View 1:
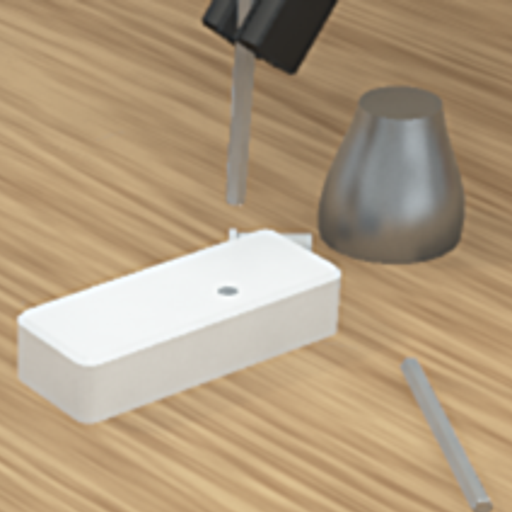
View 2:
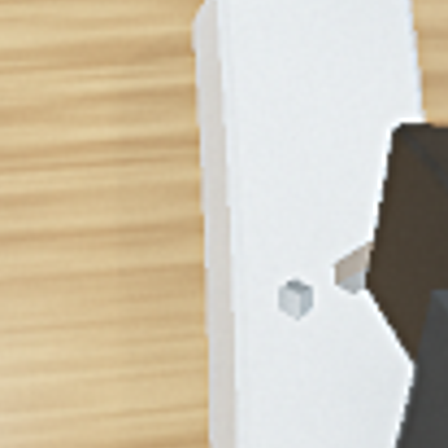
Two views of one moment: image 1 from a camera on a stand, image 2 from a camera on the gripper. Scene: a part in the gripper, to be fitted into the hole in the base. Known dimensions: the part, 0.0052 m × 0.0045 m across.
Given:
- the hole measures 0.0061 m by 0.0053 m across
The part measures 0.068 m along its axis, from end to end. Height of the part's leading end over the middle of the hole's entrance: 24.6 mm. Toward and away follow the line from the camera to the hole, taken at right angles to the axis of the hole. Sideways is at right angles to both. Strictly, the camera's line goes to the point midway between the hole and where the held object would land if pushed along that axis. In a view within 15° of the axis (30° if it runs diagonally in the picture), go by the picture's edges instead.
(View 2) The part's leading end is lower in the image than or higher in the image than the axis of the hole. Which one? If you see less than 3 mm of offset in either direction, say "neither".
neither
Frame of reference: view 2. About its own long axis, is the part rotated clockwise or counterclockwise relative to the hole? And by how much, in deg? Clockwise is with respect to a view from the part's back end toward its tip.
Unclear from this view: probably between 13 degrees clockwise and 17 degrees counterclockwise. I'd look again from closer, or from another side.
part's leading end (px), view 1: [235, 201]
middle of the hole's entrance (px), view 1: [227, 291]
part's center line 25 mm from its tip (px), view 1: [241, 105]
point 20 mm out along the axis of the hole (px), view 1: [231, 217]
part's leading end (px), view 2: [350, 273]
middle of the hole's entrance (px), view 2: [296, 299]
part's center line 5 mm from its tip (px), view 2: [363, 266]
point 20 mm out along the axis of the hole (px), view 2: [343, 276]
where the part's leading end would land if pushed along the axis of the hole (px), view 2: [291, 302]
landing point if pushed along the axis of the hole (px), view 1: [231, 291]
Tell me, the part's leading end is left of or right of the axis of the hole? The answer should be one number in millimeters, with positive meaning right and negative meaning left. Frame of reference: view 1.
0.8
